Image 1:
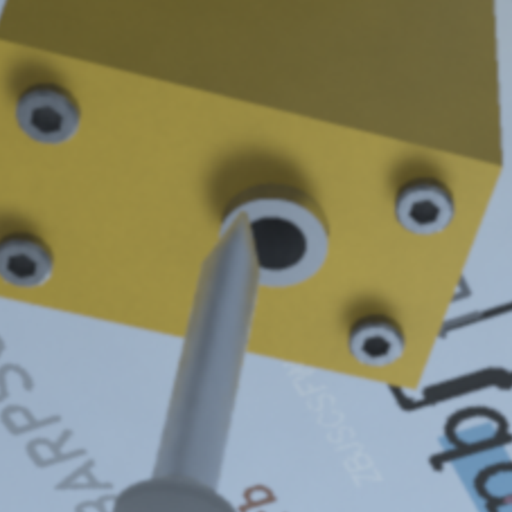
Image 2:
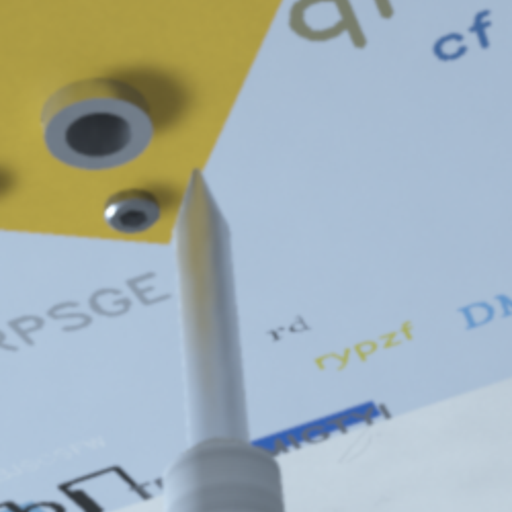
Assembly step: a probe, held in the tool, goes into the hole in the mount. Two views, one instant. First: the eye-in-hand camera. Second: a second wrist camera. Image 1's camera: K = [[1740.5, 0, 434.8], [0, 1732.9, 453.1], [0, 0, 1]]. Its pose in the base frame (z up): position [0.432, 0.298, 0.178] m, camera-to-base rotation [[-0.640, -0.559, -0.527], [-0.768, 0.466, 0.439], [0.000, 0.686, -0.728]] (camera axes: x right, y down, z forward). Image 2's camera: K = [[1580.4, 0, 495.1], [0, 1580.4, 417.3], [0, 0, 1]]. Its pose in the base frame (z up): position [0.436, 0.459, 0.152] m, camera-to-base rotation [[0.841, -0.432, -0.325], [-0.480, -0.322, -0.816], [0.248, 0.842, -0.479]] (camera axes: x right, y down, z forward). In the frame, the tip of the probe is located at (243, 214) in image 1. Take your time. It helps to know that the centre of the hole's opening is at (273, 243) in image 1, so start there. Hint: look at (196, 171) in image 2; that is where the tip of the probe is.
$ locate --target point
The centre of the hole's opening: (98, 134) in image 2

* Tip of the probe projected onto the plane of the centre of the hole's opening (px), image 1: (249, 170)
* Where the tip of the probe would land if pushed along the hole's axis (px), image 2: (185, 117)
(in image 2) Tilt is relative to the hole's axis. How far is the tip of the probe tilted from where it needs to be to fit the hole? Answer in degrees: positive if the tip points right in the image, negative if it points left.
+5°
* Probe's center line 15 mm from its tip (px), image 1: (215, 342)
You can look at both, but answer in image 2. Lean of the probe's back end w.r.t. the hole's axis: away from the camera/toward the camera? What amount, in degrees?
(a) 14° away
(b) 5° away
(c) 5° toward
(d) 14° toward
c
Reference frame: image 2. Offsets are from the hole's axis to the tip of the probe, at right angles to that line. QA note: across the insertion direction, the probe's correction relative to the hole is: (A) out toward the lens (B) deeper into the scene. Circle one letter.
B
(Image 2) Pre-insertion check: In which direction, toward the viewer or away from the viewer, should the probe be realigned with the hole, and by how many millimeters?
Away from the viewer, 1 mm
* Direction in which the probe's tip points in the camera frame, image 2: [-0.17, -0.81, 0.56]
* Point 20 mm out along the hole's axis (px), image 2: (129, 314)
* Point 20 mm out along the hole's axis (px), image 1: (256, 392)
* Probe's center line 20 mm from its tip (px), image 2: (211, 347)
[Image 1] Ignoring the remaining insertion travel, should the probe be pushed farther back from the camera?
Yes.
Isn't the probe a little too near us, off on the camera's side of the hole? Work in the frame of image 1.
Yes
